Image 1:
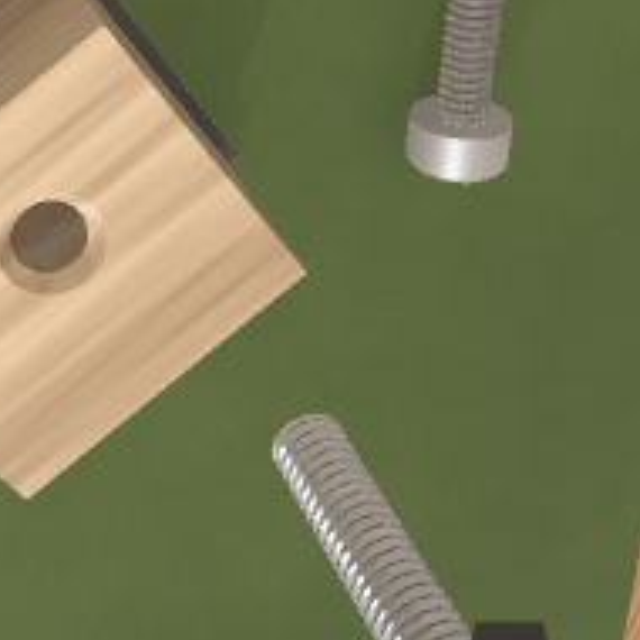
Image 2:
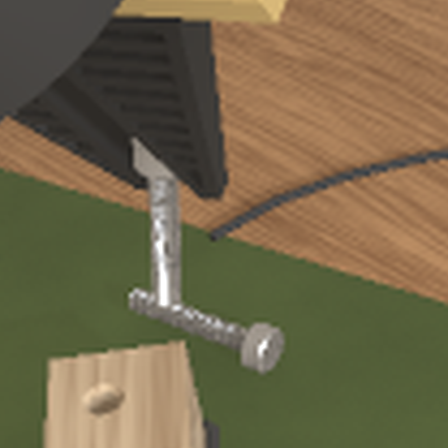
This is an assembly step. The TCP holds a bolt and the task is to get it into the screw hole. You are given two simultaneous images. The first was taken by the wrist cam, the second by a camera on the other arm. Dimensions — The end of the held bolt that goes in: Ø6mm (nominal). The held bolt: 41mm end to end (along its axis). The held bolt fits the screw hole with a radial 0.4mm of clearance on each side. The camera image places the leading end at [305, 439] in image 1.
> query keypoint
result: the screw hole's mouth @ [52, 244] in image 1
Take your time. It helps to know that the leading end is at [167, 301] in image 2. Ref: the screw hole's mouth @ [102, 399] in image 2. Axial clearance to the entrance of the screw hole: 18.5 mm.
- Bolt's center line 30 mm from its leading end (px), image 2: [164, 185]
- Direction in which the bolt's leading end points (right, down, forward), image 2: [-0.06, 0.73, 0.68]

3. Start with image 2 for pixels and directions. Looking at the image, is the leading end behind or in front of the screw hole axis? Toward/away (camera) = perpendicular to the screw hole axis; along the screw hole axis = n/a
Behind

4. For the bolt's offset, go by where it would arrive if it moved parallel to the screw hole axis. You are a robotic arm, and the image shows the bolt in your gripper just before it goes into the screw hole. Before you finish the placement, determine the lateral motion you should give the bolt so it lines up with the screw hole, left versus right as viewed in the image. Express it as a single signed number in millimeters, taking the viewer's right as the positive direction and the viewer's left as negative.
-18 mm

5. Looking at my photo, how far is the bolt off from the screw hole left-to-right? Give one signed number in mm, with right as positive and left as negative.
+18 mm
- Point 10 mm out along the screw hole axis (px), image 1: [77, 303]
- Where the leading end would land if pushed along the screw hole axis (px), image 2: [182, 366]
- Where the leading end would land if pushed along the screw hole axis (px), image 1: [232, 323]
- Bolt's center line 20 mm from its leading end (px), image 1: [416, 626]

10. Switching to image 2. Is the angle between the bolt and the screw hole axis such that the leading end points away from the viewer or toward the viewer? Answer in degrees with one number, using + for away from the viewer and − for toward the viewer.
4

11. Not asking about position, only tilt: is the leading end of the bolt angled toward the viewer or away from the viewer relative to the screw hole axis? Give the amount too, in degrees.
Away, 4°
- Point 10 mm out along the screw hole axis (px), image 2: [93, 364]

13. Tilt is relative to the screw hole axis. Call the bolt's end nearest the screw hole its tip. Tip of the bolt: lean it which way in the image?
Right

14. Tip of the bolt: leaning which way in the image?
Left

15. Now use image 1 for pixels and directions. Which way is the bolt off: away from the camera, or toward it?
away

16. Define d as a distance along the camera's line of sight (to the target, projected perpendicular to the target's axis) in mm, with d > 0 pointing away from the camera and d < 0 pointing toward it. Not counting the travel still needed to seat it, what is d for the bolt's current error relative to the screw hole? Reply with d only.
15
